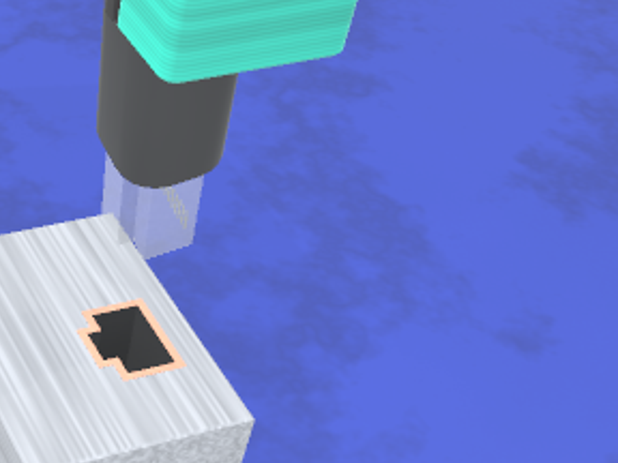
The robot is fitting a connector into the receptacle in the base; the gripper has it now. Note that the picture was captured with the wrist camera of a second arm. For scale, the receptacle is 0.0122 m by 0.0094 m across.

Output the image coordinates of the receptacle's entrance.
(132, 338)
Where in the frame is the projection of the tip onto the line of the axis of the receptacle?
(157, 216)
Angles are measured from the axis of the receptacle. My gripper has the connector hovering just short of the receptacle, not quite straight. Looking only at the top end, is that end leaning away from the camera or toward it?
Toward the camera.
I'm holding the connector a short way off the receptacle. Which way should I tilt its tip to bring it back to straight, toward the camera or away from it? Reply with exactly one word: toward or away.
toward
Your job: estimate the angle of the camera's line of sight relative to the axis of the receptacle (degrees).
47°
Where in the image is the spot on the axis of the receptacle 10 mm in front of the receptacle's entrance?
(143, 285)
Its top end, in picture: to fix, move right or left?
right
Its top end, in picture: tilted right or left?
left
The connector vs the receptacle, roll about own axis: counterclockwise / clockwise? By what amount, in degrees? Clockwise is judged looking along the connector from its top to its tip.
0°
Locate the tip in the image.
(148, 219)
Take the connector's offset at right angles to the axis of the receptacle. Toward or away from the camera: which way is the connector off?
Toward the camera
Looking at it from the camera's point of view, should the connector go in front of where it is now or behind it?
behind
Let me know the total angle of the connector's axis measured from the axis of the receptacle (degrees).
14°
